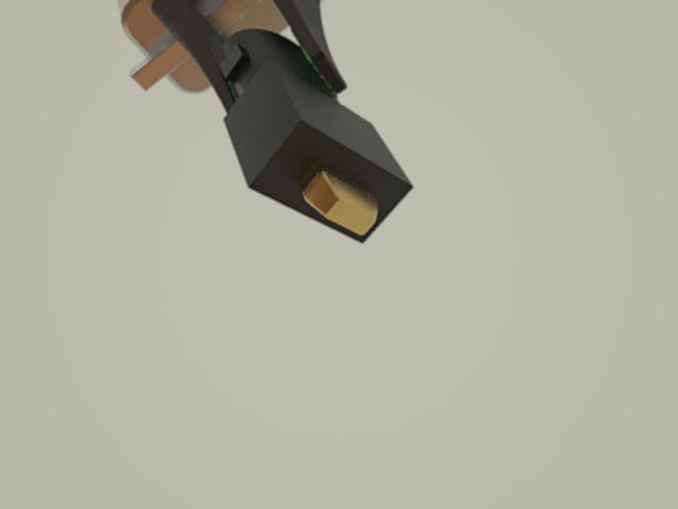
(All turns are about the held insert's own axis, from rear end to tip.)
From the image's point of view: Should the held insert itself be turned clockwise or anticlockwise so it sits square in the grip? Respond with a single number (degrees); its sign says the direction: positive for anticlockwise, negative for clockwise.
-18
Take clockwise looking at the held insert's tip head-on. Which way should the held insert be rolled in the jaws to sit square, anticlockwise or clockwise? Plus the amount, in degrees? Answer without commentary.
18 degrees clockwise
